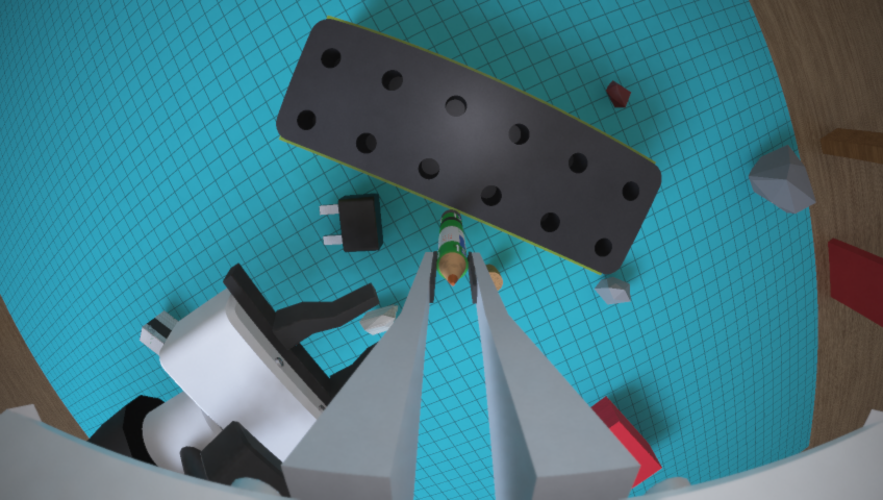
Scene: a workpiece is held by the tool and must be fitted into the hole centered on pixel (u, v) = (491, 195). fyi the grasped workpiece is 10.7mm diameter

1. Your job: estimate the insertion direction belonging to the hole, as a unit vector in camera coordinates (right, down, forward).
[0.02, -0.28, 0.96]

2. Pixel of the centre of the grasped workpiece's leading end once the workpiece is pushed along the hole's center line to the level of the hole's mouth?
[451, 216]

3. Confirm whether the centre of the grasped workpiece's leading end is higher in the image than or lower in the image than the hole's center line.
Lower

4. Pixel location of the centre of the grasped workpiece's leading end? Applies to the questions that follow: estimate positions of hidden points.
[451, 219]

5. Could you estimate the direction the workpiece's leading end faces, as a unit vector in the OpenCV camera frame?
[0.02, -0.28, 0.96]

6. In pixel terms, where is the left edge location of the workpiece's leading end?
[442, 219]

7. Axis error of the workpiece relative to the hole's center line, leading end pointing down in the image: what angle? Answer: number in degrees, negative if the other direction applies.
0
